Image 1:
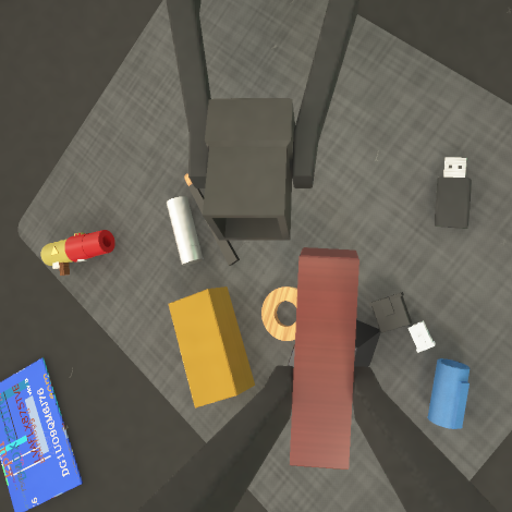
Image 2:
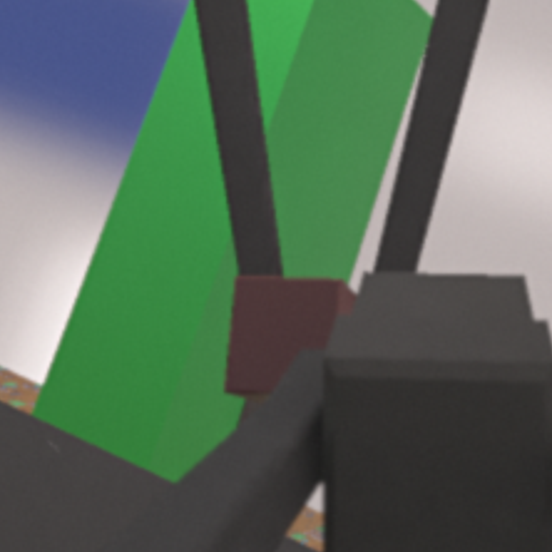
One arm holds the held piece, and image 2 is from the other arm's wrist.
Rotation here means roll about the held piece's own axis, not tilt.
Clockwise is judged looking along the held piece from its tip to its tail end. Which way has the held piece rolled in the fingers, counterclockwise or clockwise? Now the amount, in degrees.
1° clockwise

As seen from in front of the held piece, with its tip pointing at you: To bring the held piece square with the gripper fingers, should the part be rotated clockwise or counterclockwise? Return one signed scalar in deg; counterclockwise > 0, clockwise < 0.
1
